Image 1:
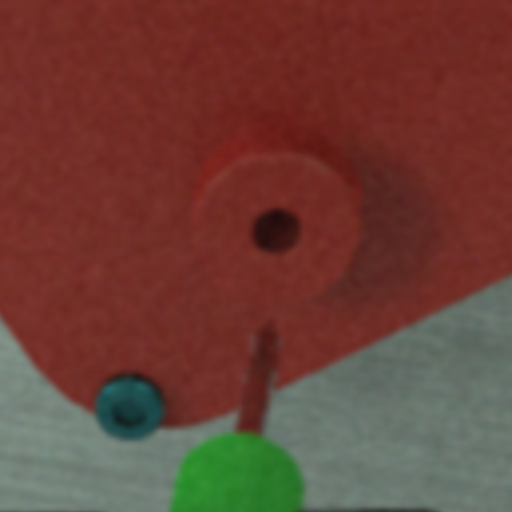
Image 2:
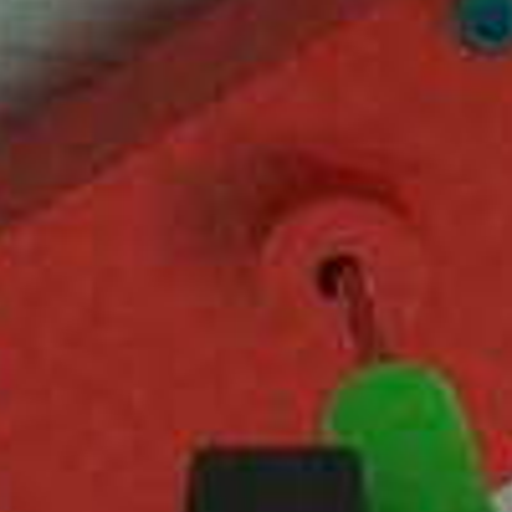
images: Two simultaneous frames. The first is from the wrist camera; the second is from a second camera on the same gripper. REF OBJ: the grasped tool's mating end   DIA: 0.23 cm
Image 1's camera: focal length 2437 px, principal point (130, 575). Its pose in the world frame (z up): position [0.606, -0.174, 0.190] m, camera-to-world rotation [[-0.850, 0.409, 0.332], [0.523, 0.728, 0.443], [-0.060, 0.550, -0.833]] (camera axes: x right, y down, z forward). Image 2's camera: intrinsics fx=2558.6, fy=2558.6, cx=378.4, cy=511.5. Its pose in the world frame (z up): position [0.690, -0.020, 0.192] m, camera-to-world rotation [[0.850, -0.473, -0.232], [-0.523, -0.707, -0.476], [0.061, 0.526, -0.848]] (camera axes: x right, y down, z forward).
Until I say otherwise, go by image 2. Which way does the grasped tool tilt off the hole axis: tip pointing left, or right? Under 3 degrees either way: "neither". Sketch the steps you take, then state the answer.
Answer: Tip at (347, 264)
30 mm back along its center line: (402, 458)
If it were straight, that would be at (370, 466)
The difference has a component of 32.7 px right
At about 15.18 px/mm, that's 32.7 / 15.18 = 2.2 mm
Its back end leans asin(2.2 / 30) = 4° that way, so its tip points left
Answer: Left
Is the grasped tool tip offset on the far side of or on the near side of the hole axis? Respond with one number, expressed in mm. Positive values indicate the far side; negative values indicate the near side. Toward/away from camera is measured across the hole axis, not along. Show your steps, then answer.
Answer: Image 2: tip at (347, 264), hole at (339, 278)
Image 1: tip at (270, 320), hole at (277, 232)
Let g be the gap along the axis, d the offset away from image 2's camera, and s the offset to the right in image 2
s ≈ 0.7 mm
In image 2 it looks -1.0 mm out along the axis: 0.45 g + 0.89 d = -1.0
In image 1 it looks 7.0 mm out along the axis: 0.43 g - 0.9 d + 0.07 s = 7.0
Solving: g = 6.7 mm, d = -4.5 mm
Answer: -4.5
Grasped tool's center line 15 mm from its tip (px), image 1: (253, 415)
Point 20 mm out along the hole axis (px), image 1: (274, 349)
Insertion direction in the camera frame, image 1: [0.06, -0.55, 0.83]
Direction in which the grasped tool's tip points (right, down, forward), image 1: [0.13, -0.56, 0.82]
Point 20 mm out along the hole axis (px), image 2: (353, 402)
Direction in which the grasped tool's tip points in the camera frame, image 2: [-0.13, -0.51, 0.85]
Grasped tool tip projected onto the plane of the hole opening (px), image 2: (343, 226)
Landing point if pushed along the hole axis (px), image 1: (271, 283)
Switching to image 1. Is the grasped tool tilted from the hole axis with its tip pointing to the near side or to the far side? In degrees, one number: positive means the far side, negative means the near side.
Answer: -1
